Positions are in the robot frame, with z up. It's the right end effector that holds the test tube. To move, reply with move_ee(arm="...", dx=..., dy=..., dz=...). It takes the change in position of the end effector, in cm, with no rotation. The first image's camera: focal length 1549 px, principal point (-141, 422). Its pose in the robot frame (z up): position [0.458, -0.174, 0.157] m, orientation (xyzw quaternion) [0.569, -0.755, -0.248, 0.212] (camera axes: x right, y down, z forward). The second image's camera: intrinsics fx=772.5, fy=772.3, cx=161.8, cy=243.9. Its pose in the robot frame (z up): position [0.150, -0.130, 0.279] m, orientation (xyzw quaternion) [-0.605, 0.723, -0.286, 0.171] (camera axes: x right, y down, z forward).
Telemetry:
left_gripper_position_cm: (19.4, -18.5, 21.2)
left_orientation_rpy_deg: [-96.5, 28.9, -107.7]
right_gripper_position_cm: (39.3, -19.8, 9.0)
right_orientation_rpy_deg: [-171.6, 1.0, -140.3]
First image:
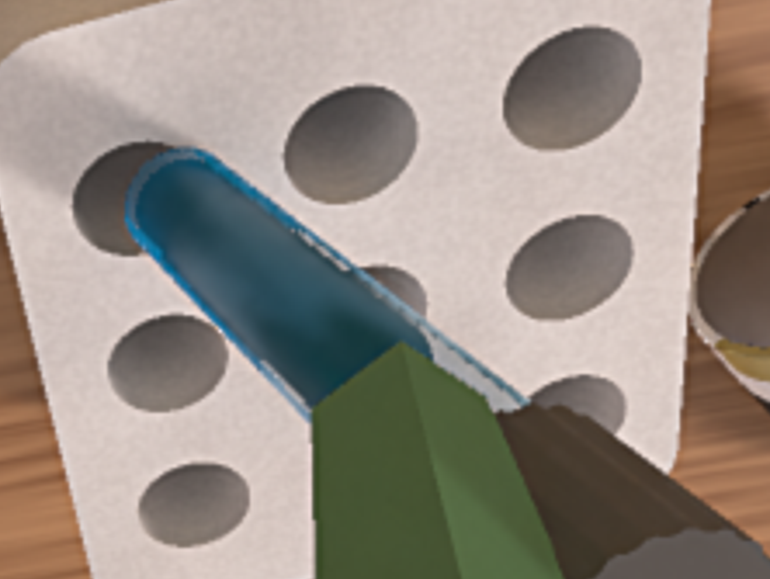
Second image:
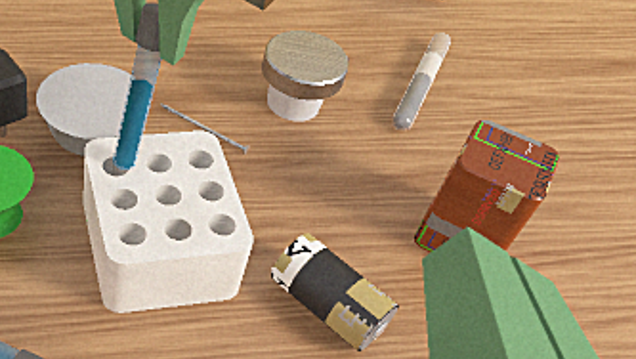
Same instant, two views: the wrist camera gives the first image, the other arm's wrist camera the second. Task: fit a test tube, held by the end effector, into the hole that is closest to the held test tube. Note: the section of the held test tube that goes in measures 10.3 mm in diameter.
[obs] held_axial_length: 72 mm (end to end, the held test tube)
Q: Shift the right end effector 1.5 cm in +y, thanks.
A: move_ee(arm="right", dx=0.0, dy=1.5, dz=0.0)

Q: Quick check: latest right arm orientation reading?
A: [-171.6, 1.0, -140.3]
